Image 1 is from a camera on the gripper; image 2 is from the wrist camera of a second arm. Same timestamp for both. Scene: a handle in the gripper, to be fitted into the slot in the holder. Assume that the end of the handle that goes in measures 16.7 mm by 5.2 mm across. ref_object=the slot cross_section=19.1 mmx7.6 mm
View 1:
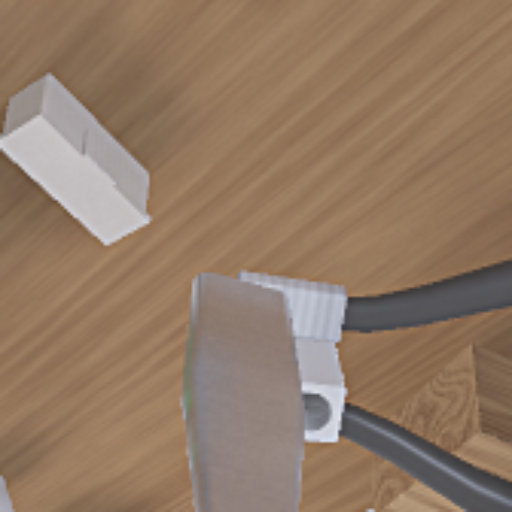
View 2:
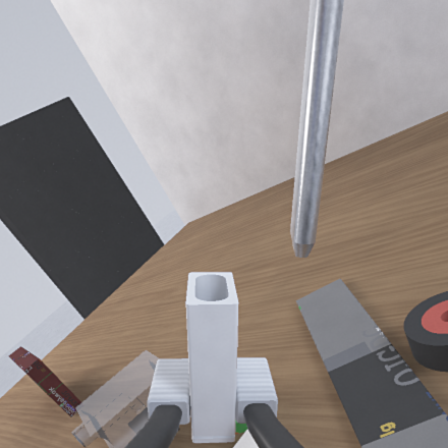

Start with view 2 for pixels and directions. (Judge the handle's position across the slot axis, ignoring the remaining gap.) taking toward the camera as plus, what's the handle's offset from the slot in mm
-13.3 mm
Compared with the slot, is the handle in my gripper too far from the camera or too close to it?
It's too far from the camera.
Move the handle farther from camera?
No
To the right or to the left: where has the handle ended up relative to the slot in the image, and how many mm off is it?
To the right, 21.4 mm
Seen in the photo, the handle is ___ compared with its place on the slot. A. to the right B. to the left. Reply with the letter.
A
